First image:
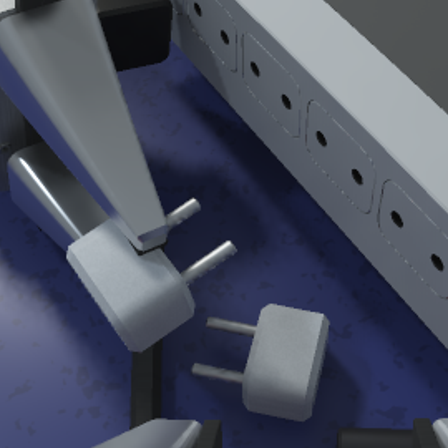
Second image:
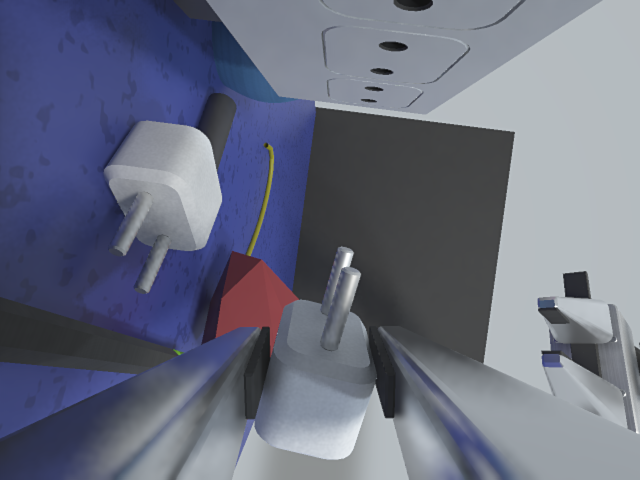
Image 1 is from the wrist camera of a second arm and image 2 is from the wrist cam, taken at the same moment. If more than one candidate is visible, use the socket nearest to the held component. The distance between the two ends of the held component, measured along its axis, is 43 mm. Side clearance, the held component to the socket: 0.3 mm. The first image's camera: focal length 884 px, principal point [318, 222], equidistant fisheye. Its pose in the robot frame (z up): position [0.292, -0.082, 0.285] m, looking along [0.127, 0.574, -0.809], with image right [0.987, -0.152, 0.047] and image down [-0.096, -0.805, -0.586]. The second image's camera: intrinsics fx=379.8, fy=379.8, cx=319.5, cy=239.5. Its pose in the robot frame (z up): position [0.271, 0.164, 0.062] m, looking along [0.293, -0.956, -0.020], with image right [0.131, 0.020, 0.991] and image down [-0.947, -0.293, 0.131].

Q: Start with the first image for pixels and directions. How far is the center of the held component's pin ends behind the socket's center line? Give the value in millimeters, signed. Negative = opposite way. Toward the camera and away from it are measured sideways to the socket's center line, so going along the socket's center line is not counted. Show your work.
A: The first image: leading end at [215, 224], socket at [339, 157]
The second image: leading end at [348, 258], socket at [386, 60]
Let g be the gap along the axis, d the offset away from the first image's camera, and s the offset downward in the first image
s ≈ 0.0 mm
In the first image it looks 42.3 mm out along the axis: 0.9 g + 0.43 d = 42.3
In the second image it looks -2.1 mm across the axis (right is positive): -0.79 d - 0.61 s = -2.1
Solving: g = 45.7 mm, d = 2.7 mm
Answer: 2.7
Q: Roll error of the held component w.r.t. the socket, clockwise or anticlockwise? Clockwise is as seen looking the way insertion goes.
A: Clockwise
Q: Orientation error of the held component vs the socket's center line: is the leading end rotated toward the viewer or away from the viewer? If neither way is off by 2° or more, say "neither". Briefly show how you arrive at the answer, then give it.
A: If it were straight, the held component would be seen about 74° from end-on
It's seen about 80° from end-on
Its rear end leans 80 - 74 = 6° away from the viewer, so its leading end points toward the viewer
Answer: Toward
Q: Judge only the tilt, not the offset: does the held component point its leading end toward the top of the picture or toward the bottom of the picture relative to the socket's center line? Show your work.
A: Leading end at [215, 224]
30 mm back along its center line: [133, 279]
If it were straight, that would be at [128, 270]
The difference has a component of 10.0 px toward the bottom of the picture
At about 3.4 px/mm, that's 10.0 / 3.4 = 2.9 mm
Its rear end leans asin(2.9 / 30) = 6° that way, so its leading end points toward the top of the picture
Answer: Up
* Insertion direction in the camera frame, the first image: [0.81, -0.46, 0.38]
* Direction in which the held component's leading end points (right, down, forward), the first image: [0.79, -0.55, 0.27]
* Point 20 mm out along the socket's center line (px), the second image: [373, 151]
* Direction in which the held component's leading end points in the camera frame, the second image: [0.26, -0.94, -0.21]
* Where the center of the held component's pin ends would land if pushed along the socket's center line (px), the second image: [377, 57]
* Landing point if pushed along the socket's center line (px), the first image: [335, 159]
